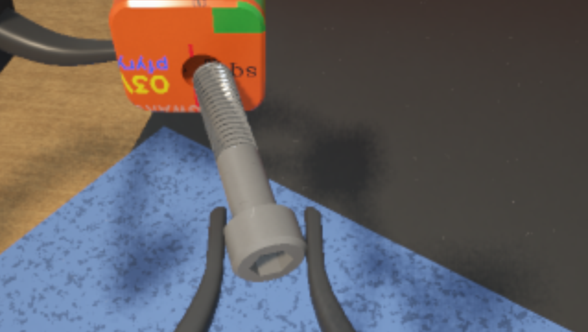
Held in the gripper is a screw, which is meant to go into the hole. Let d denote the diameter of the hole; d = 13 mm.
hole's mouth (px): (203, 73)
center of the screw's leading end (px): (211, 77)
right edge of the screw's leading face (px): (230, 76)
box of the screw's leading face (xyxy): [192, 61, 231, 92]
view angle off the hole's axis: 38 deg
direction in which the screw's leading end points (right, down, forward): [-0.26, -0.81, 0.52]
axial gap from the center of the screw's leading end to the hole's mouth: 1.9 mm
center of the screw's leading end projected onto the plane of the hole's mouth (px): (212, 73)
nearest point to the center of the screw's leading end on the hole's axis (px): (203, 77)
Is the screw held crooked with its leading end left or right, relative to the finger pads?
left
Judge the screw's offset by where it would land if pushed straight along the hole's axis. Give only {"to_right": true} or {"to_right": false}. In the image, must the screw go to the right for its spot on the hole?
{"to_right": false}
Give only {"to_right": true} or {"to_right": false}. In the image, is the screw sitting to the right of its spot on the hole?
{"to_right": true}
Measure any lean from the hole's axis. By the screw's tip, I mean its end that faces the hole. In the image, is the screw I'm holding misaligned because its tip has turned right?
No
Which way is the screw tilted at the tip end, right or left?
Left
